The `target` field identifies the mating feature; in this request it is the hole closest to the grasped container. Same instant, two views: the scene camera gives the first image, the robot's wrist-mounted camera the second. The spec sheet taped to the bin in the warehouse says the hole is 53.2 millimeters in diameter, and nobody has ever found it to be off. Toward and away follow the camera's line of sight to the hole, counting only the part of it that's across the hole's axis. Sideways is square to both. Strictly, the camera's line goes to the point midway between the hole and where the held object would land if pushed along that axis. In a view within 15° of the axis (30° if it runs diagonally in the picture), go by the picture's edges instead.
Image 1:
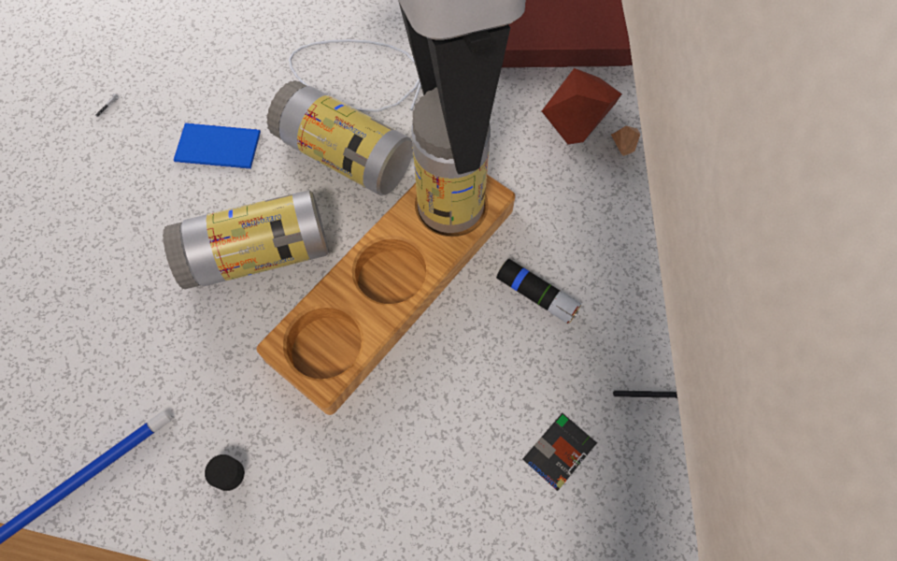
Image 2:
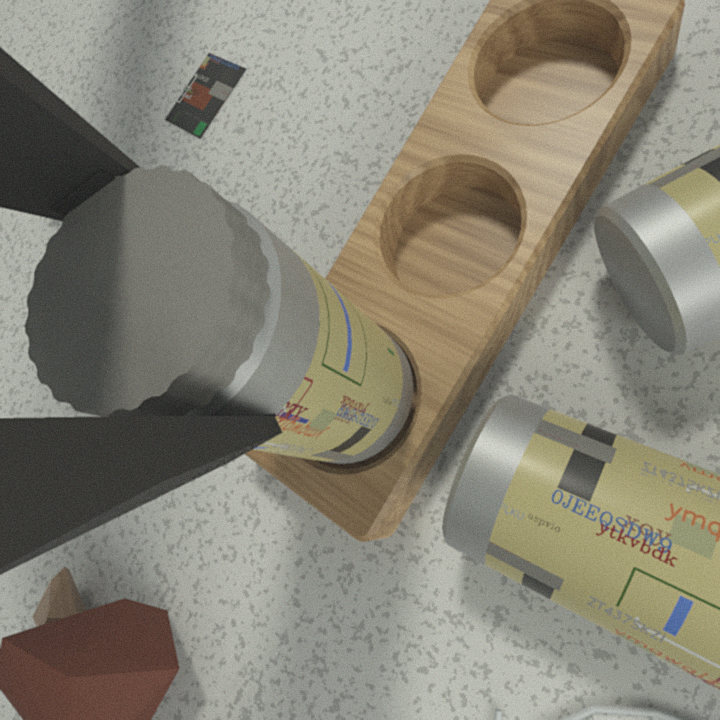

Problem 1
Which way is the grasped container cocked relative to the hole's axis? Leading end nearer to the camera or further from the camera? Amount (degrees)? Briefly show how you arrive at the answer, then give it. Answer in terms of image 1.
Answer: Leading end at (450, 204)
50 mm back along its center line: (450, 168)
If it were straight, that would be at (451, 168)
The difference has a component of 0.2 px nearer to the camera
At about 1.2 px/mm, that's 0.2 / 1.2 = 0.2 mm
Its rear end leans asin(0.2 / 50) = 0° that way
=> 0°
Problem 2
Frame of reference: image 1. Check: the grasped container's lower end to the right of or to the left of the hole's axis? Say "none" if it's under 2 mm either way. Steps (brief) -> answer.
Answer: Leading end at (450, 204), hole at (451, 204)
Gap along the axis ≈ 0.4 mm
Pushed straight in, it lands at (450, 204)
Its miss has a component of 0.7 px to the left
Scale that way ≈ 1.29 px/mm
Offset = 0.7 / 1.29 = 0.5 mm
=> none
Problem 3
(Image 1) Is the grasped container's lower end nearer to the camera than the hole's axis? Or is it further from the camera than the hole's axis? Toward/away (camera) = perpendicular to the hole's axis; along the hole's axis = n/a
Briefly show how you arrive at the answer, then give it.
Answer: Image 1: leading end at (450, 204), hole at (451, 204)
Image 2: leading end at (346, 392), hole at (345, 394)
Let g be the gap along the axis, d the offset away from image 1's camera, and s the offset to the right in image 1
s ≈ -0.5 mm
In image 1 it looks -0.4 mm out along the axis: 0.51 g + 0.86 d = -0.4
In image 2 it looks 0.1 mm out along the axis: 0.43 g - 0.46 d + 0.78 s = 0.1
Solving: g = 0.4 mm, d = -0.7 mm
=> Nearer
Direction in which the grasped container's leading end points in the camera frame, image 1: [0.00, 0.40, 0.92]
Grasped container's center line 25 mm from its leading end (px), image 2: (317, 378)
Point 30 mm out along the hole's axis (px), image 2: (308, 378)
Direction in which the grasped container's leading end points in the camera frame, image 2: [0.36, 0.24, 0.90]
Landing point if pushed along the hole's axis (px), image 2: (346, 392)
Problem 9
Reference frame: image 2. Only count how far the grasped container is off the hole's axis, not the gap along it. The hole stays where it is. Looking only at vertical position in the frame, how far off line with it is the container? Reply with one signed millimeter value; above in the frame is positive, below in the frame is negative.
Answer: +0.9 mm
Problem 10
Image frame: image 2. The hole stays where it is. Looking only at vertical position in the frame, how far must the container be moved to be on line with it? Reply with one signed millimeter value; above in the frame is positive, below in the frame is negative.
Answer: -0.9 mm
